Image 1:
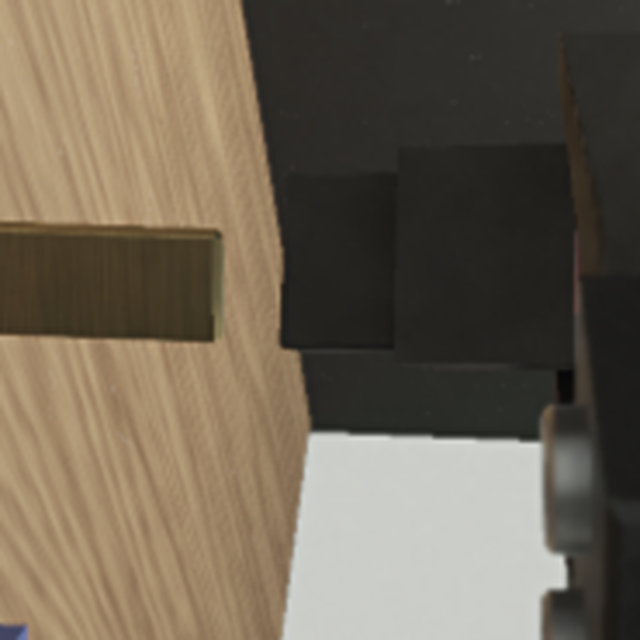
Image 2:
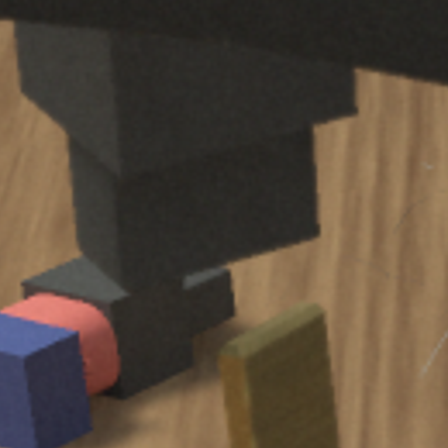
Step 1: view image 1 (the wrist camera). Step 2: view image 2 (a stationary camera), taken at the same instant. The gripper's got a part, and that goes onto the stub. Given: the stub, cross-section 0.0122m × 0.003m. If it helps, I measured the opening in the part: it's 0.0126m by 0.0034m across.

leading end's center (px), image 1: [294, 263]
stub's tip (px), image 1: [223, 286]
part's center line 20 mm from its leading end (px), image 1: [473, 262]
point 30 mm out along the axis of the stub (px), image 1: [505, 295]
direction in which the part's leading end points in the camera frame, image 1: [-0.98, 0.04, 0.20]
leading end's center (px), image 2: [199, 244]
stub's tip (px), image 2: [271, 323]
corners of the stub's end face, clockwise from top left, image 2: [224, 343], [300, 301], [316, 303], [240, 346]
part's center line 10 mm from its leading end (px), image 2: [192, 141]
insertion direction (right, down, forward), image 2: [0.02, 0.92, 0.40]
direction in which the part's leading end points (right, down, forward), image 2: [-0.06, 0.85, 0.52]
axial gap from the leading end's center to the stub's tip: 7 mm
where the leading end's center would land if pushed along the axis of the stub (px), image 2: [208, 314]
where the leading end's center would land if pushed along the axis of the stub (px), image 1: [234, 261]

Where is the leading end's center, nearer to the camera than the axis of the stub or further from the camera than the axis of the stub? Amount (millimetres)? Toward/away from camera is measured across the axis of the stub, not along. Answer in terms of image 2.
4 mm further

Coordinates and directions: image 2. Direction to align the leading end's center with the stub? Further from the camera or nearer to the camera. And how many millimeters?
4 mm nearer

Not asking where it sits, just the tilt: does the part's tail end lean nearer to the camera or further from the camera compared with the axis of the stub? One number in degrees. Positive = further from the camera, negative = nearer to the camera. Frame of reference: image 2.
-9

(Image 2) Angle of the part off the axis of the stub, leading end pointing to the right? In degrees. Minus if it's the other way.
-2

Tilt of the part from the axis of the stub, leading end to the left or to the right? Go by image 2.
left

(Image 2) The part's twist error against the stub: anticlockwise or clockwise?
The twist error is clockwise.

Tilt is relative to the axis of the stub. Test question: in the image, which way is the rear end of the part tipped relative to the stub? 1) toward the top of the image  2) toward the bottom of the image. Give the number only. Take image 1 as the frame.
1

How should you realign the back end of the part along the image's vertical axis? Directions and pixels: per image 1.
Tilt it down
